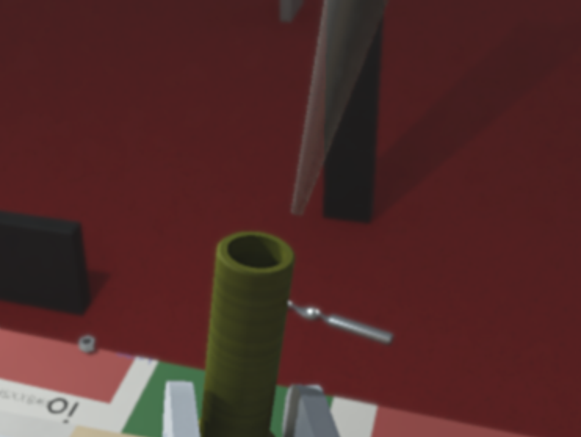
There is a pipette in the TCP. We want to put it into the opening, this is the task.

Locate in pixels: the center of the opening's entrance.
(256, 251)
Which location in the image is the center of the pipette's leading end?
(296, 212)
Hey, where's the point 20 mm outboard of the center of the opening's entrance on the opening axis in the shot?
(270, 132)
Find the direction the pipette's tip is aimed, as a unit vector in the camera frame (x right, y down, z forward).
[-0.14, 0.88, 0.46]
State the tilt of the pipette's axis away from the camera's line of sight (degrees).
62 deg
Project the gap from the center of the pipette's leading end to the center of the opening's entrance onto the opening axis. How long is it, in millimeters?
7.7 mm
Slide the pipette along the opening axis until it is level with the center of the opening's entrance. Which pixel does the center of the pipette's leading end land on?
(290, 256)
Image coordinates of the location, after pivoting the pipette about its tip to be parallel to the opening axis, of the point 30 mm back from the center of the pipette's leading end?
(325, 15)
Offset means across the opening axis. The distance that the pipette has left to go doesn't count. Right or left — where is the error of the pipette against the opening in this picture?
Right
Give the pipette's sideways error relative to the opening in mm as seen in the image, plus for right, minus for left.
+5.2 mm
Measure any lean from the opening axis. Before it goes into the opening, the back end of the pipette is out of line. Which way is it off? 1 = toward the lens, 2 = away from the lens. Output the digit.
2
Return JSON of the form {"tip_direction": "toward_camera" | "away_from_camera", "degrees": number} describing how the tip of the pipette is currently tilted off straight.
{"tip_direction": "toward_camera", "degrees": 3}
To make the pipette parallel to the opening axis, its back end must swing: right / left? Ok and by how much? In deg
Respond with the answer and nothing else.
Left, 6 deg
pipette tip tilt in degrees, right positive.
-6
